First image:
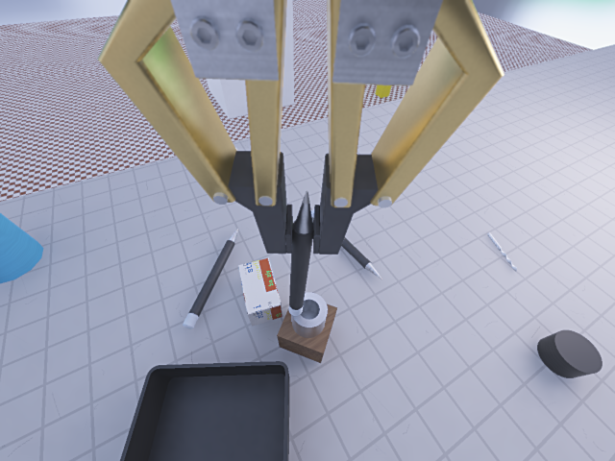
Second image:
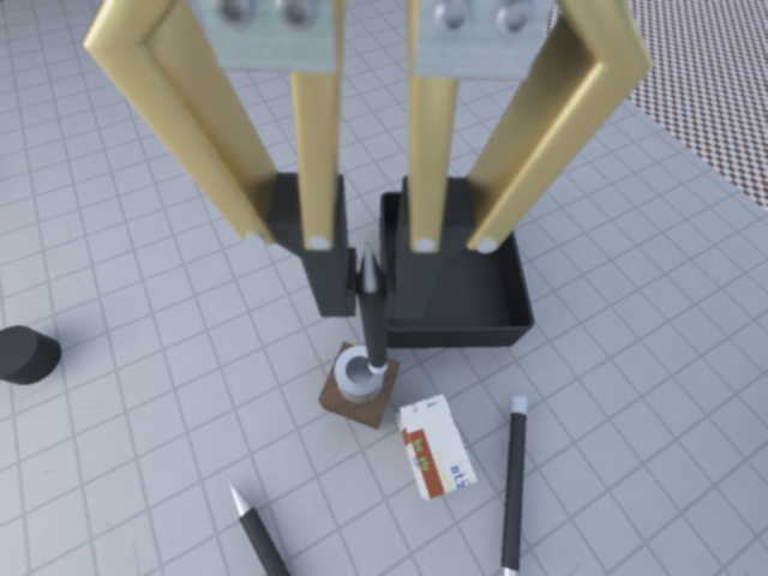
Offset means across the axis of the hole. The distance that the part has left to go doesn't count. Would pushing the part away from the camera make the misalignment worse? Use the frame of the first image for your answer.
No
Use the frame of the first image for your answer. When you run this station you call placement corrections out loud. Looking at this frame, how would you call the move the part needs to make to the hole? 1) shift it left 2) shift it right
2
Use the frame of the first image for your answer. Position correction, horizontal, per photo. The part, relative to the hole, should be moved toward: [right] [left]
Right
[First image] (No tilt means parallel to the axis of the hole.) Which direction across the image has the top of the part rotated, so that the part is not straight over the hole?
Right
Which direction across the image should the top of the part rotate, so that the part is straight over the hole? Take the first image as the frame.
Left
